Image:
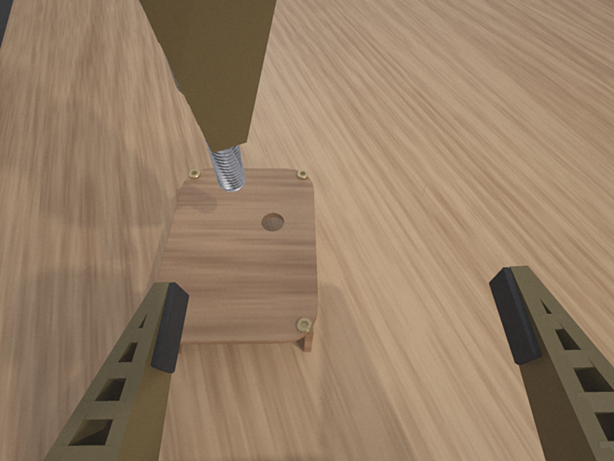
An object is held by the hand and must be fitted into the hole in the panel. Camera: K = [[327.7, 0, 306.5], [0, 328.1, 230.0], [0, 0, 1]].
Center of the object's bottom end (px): (231, 181)
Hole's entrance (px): (272, 221)
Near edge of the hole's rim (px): (274, 231)
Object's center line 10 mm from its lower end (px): (227, 164)
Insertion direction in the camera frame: [-0.02, 0.56, 0.83]
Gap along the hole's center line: 31.9 mm
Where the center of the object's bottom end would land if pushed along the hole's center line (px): (243, 230)
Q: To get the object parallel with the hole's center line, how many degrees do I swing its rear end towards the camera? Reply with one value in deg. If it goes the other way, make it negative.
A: -8
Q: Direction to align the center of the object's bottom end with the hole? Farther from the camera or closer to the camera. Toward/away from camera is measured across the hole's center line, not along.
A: Farther
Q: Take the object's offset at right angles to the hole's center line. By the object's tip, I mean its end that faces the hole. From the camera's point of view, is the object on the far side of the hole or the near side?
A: The near side
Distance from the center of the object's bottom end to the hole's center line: 13.5 mm
